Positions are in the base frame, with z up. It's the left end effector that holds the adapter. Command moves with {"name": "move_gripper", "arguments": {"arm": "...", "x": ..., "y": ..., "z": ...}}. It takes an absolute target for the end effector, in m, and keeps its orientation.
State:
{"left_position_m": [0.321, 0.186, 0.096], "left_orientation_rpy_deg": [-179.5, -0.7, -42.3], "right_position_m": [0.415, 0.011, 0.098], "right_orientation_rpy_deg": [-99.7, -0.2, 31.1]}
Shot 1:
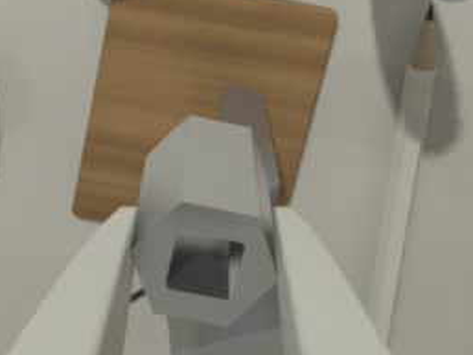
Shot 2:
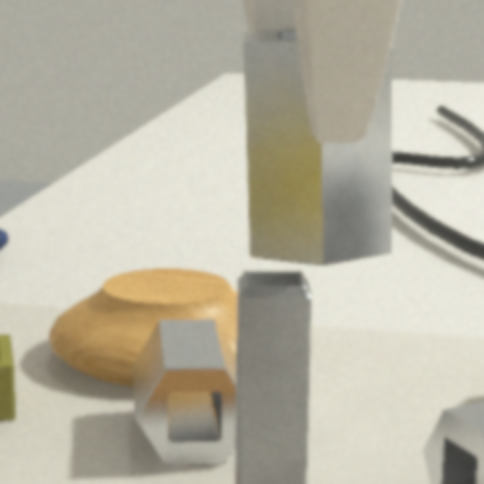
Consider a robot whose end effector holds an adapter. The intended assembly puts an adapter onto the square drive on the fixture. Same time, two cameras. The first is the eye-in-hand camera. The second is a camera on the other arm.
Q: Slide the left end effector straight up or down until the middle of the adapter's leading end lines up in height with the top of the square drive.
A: {"name": "move_gripper", "arguments": {"arm": "left", "x": 0.321, "y": 0.186, "z": 0.093}}
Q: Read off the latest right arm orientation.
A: [-99.7, -0.2, 31.1]
